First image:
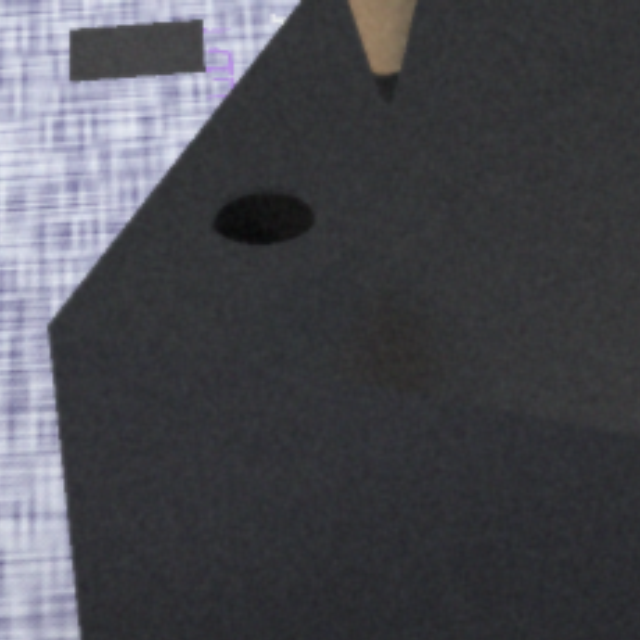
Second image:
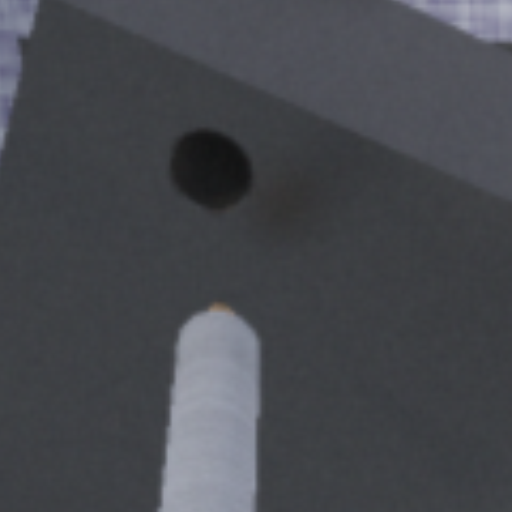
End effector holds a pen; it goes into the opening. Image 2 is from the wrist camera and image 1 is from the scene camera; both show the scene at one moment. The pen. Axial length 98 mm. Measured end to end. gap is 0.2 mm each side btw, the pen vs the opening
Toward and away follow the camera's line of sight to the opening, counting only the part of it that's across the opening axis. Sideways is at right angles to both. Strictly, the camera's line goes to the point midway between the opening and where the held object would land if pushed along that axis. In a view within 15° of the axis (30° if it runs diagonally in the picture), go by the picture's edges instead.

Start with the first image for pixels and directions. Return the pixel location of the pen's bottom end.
(387, 100)
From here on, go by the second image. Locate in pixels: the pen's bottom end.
(221, 304)
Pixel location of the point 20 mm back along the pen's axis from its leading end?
(216, 388)
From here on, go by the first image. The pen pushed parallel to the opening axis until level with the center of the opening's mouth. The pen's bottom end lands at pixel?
(390, 196)
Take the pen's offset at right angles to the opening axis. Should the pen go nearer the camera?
Yes
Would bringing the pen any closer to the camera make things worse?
No
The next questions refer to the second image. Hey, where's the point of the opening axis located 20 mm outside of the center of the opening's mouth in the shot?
(167, 247)
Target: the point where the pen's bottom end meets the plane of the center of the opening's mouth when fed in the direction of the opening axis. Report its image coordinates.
(238, 269)
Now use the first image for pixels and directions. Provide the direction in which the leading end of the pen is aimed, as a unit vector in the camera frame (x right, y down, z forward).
[0.09, 0.87, 0.49]
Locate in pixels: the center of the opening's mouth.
(263, 215)
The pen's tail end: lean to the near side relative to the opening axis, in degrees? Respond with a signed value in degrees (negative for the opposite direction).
-10
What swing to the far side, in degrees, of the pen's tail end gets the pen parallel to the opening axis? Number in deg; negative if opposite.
-10
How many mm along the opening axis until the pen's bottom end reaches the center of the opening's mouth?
8.9 mm
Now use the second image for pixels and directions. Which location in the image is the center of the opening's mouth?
(210, 172)
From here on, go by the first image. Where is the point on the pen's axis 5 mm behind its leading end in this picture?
(384, 41)
